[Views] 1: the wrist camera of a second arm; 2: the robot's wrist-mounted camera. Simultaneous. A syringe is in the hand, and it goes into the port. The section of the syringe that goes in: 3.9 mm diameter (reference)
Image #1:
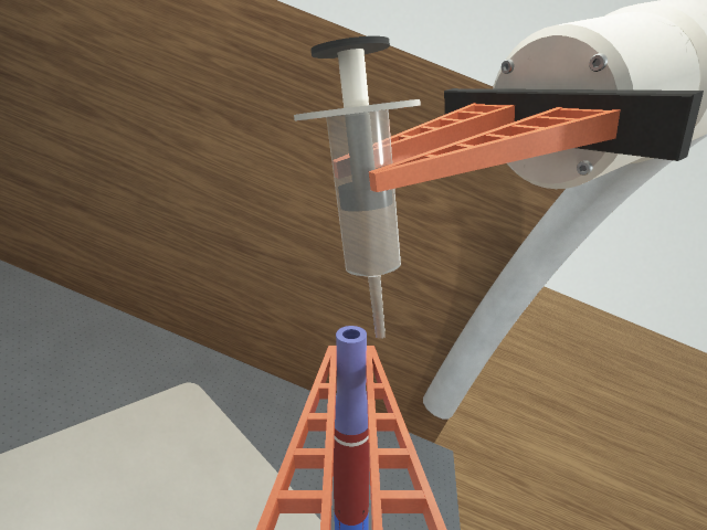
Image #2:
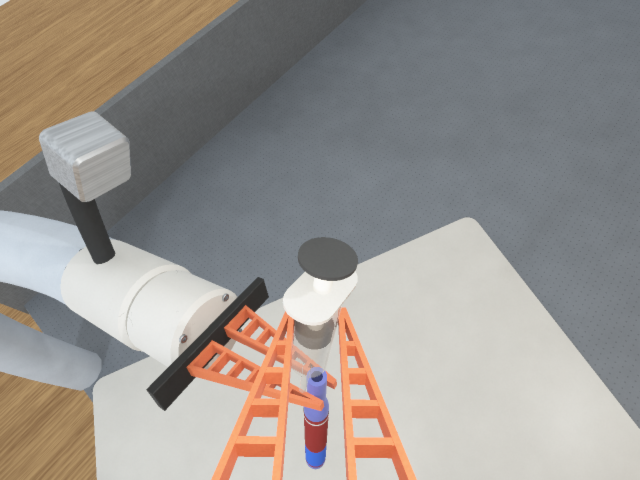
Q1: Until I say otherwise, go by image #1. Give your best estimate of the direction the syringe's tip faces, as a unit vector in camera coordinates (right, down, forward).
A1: [0.12, 0.94, 0.33]
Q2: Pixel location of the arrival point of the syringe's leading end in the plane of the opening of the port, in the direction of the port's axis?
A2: [380, 337]
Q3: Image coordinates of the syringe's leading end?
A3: [380, 336]
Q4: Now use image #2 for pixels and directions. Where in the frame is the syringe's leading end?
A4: [302, 389]
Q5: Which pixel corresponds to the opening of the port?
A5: [316, 376]
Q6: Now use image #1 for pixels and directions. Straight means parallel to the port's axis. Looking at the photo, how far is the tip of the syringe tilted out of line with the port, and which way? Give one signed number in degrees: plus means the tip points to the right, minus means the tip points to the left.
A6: 7°
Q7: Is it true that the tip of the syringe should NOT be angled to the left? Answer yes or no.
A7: no
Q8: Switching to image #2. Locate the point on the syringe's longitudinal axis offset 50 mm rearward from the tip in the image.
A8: [315, 322]
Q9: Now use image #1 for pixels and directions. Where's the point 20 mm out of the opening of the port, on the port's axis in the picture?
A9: [351, 279]
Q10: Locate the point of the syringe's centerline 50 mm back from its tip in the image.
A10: [364, 181]
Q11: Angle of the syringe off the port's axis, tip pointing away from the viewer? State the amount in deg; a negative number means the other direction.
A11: -3
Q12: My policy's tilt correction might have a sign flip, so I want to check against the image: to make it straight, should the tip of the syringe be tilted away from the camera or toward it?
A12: The tip should be tilted away from the camera.
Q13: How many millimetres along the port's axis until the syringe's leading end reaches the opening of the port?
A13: 0.5 mm
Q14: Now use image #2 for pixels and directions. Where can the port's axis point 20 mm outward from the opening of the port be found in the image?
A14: [317, 354]
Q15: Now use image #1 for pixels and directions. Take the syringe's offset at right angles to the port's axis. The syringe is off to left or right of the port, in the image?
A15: Right
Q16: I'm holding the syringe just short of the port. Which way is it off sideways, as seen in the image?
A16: Right.
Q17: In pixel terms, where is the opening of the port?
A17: [351, 334]
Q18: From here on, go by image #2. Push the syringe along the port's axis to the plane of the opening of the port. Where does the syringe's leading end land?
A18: [302, 390]
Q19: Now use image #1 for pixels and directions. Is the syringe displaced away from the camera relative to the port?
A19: No
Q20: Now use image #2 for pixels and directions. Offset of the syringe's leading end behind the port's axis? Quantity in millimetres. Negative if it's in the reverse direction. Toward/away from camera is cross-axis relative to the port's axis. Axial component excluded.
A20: -6.7
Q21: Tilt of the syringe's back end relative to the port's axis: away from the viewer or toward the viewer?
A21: Away
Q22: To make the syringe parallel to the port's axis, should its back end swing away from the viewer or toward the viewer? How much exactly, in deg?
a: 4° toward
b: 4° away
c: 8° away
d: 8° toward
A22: a
